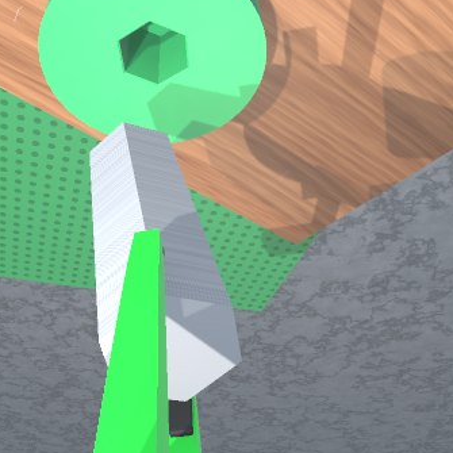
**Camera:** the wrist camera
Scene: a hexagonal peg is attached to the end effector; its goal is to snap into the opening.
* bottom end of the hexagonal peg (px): [133, 162]
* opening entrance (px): [154, 55]
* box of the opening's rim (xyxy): [119, 24, 187, 83]
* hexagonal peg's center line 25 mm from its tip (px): [139, 192]
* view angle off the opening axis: 35°
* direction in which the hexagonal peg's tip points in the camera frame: [-0.15, -0.44, 0.88]
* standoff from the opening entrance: 72 mm
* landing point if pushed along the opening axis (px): [142, 61]
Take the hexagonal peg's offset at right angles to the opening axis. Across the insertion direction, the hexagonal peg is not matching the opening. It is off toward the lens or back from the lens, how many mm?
Back from the lens, 4 mm.
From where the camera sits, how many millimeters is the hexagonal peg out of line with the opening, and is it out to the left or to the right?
6 mm, to the left
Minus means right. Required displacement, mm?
-6 mm
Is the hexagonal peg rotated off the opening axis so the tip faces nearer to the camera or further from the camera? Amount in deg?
20° further
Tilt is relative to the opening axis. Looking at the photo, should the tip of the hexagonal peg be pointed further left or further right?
It should be pointed further right.
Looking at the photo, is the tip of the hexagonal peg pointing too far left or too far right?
It's pointing too far left.
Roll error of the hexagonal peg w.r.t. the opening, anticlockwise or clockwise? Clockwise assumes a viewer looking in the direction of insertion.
anticlockwise
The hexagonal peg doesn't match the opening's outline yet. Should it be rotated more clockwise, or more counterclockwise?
It should be rotated more clockwise.
